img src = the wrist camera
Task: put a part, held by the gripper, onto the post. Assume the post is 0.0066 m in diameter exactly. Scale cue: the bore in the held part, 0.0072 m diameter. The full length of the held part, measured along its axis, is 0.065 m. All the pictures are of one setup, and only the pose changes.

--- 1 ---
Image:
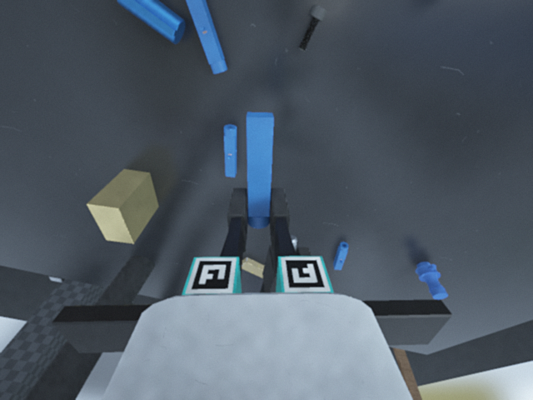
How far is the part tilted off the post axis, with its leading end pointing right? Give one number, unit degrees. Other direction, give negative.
-1
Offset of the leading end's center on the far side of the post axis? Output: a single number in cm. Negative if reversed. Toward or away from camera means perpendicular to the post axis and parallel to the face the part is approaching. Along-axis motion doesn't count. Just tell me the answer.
+1.29
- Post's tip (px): (291, 237)
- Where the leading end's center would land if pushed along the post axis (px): (258, 222)

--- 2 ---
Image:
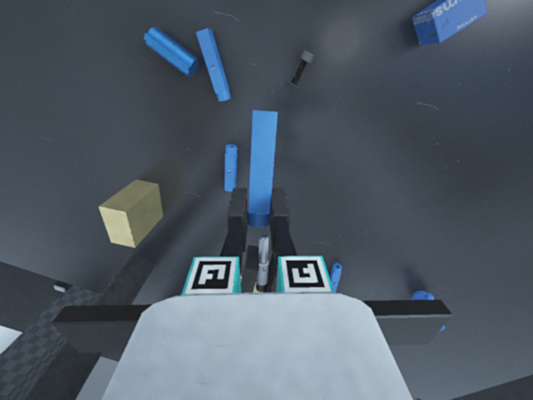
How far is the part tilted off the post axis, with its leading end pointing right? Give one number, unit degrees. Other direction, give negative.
-1
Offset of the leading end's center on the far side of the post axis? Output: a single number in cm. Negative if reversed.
-0.38
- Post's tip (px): (264, 236)
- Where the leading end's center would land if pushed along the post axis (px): (257, 239)

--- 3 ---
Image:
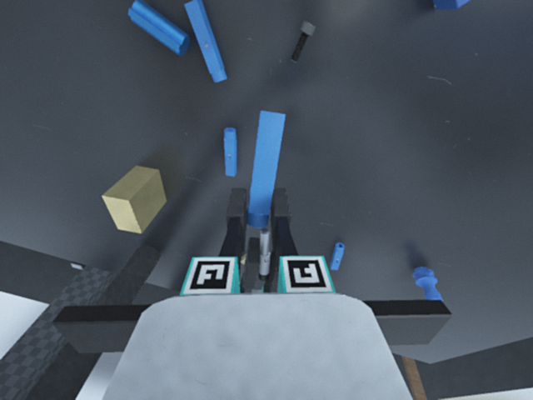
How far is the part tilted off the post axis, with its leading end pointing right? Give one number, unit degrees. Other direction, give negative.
-7
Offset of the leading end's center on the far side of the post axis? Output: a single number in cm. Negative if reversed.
-0.45
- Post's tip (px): (264, 229)
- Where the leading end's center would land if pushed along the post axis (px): (256, 234)

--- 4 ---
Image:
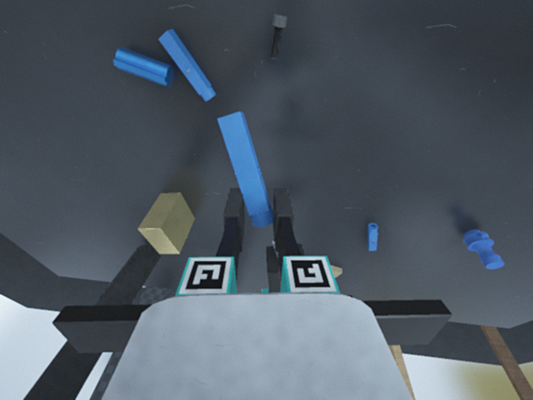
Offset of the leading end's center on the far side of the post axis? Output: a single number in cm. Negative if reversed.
-0.18
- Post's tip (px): (276, 239)
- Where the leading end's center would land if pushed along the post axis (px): (271, 243)

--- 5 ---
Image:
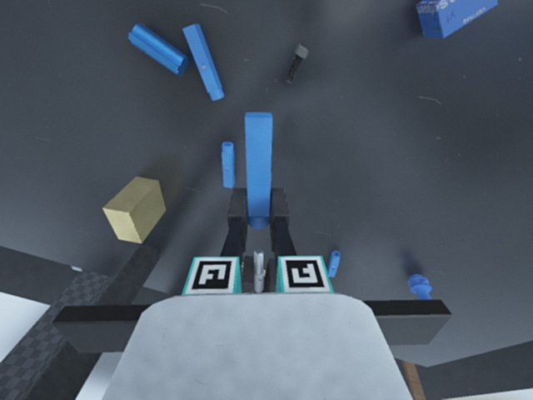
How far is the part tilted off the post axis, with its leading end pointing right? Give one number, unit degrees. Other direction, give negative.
0
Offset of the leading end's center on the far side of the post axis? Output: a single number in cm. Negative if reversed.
0.00
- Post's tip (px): (258, 251)
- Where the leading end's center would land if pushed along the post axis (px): (258, 251)

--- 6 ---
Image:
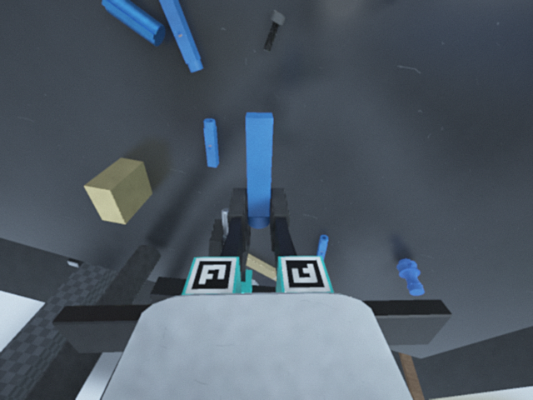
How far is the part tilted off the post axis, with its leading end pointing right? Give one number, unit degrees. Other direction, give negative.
0
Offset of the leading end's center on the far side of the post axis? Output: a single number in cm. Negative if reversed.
-1.60
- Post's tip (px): (226, 209)
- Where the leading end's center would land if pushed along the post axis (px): (258, 222)

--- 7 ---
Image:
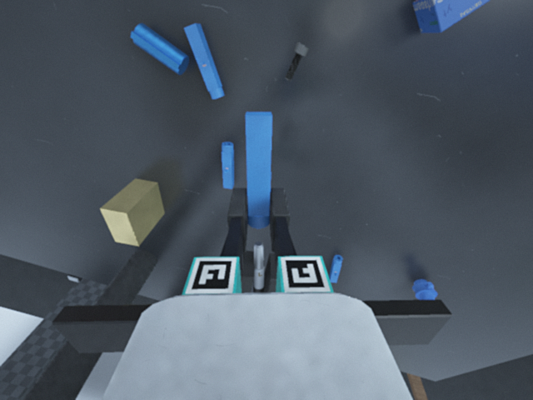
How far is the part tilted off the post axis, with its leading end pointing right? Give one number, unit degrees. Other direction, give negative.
0
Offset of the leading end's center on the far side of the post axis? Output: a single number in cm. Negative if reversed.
+0.01
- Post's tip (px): (258, 243)
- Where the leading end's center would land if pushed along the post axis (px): (258, 243)

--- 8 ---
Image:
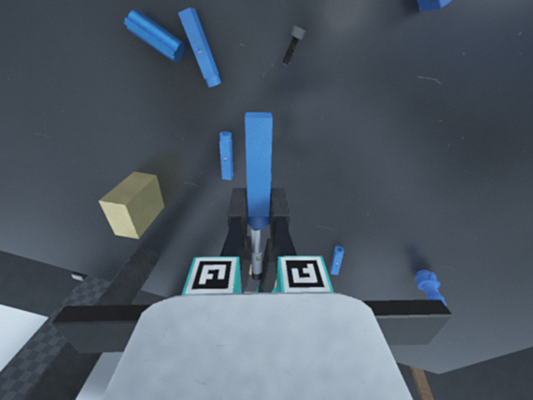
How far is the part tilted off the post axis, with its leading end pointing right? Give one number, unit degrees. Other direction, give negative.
-1
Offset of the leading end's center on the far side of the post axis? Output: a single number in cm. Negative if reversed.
-0.33
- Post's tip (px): (255, 226)
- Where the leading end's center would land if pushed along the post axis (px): (258, 229)
